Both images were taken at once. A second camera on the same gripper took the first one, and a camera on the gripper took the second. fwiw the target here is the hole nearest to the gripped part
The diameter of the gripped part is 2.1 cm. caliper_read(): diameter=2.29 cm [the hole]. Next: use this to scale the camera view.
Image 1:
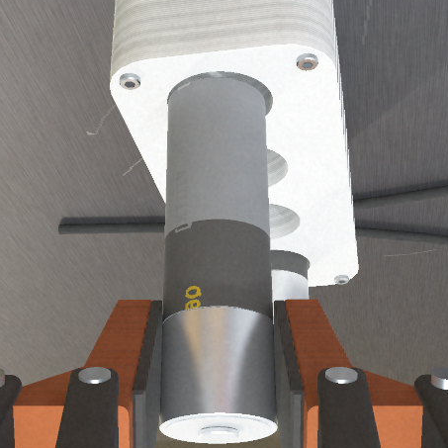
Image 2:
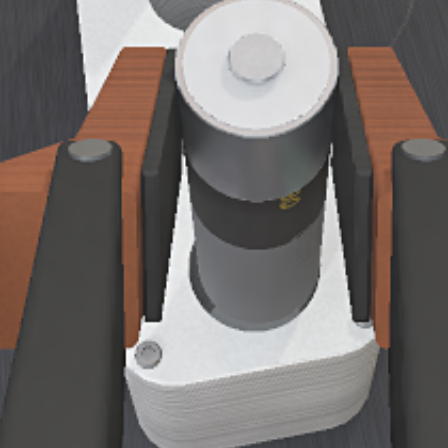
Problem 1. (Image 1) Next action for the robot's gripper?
Shift the gripped part 1 mm to the right. Then slide it straight in.
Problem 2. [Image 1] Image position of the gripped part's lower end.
(216, 104)
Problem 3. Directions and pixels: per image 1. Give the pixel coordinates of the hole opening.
(220, 102)
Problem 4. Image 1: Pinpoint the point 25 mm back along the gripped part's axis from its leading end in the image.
(217, 206)
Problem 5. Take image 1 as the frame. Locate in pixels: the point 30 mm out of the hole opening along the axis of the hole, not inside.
(220, 227)
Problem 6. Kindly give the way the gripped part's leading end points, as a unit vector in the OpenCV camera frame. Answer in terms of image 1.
[-0.01, -0.87, 0.49]
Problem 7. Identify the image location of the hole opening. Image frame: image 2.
(254, 265)
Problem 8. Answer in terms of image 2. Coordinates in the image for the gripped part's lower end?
(258, 262)
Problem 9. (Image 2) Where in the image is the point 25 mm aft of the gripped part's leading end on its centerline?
(258, 204)
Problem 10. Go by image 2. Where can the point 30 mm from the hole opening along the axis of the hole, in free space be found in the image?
(253, 193)
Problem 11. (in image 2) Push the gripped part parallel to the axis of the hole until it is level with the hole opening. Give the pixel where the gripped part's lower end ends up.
(258, 263)
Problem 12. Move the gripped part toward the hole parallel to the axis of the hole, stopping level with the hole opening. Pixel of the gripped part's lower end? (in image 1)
(216, 103)
